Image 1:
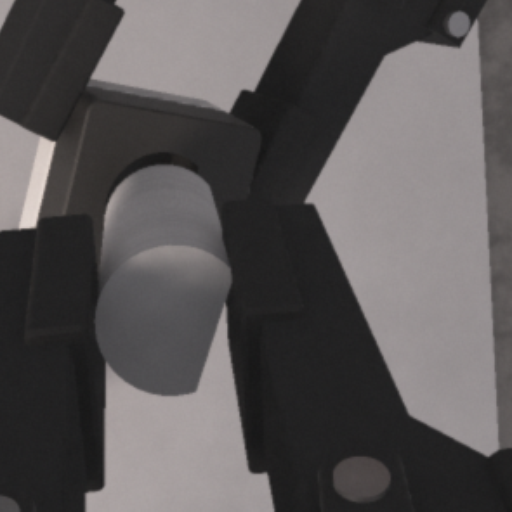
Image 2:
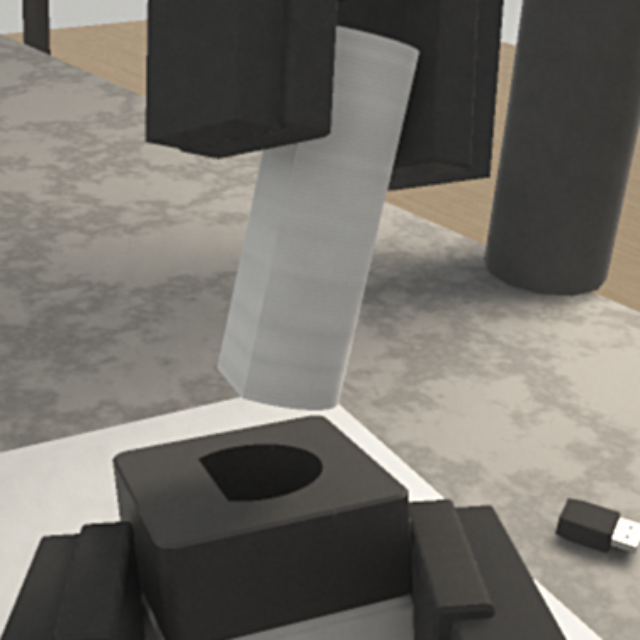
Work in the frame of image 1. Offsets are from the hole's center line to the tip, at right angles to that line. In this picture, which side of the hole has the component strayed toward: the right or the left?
It has strayed toward the left.
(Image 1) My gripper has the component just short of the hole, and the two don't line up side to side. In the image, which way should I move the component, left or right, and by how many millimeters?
Right, 2.7 mm
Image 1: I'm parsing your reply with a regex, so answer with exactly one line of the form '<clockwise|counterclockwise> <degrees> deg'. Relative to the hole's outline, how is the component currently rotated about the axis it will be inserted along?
clockwise 4 deg
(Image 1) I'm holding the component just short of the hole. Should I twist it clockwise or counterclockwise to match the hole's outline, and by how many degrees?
Counterclockwise, 4 degrees.
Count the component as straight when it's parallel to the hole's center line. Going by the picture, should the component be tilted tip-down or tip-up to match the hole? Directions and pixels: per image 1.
tip-up
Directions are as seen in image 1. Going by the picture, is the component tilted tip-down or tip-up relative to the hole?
tip-down
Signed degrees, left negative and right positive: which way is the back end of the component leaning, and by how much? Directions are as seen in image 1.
-17°
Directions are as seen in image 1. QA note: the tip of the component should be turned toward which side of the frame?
Left
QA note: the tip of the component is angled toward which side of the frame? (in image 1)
Right
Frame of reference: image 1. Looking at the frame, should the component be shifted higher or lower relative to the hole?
Lower
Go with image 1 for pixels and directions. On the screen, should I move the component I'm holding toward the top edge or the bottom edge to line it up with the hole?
bottom
